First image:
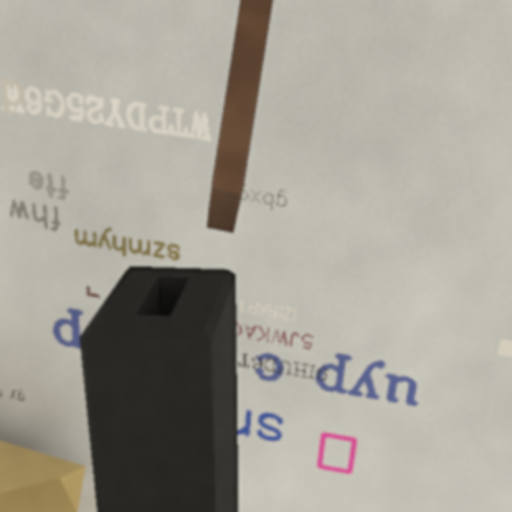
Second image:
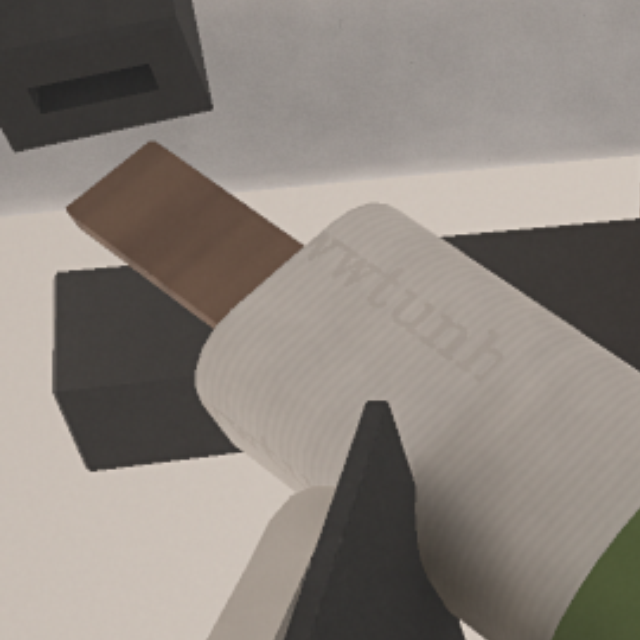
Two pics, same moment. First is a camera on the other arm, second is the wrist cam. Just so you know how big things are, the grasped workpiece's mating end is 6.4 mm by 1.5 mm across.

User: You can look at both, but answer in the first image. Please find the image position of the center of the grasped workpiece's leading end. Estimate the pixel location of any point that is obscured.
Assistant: [223, 212]

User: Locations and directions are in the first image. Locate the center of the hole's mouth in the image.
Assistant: [163, 295]

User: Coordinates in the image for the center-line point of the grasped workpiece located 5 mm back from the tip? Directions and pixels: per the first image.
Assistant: [239, 110]

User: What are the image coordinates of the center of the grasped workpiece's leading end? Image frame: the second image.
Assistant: [113, 181]

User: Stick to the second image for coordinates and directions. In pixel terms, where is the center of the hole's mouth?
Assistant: [94, 89]

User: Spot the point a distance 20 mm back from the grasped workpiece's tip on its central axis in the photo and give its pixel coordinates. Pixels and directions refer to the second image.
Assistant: [359, 359]

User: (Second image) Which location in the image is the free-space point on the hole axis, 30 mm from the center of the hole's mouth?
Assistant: [136, 462]

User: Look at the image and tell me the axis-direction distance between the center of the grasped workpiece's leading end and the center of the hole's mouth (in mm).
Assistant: 4.4

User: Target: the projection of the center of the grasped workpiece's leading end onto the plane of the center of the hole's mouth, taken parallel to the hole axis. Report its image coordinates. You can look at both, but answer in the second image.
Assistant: [108, 137]

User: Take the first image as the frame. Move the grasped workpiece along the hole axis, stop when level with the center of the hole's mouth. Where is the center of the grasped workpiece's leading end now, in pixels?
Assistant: [224, 300]

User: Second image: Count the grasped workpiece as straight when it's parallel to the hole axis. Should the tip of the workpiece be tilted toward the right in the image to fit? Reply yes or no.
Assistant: yes

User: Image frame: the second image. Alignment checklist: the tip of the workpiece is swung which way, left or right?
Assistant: left

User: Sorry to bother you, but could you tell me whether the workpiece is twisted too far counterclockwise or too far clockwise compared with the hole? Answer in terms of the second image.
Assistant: Counterclockwise

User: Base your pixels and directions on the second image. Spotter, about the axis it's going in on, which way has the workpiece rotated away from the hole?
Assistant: Counterclockwise

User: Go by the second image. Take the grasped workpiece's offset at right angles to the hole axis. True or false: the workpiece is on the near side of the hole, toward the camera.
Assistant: False

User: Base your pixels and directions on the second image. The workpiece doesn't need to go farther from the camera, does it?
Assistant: No, it doesn't.

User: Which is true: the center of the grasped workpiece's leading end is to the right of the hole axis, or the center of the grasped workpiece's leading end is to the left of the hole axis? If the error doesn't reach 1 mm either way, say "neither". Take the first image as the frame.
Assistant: Right

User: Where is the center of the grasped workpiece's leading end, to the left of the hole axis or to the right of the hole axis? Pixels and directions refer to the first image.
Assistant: Right
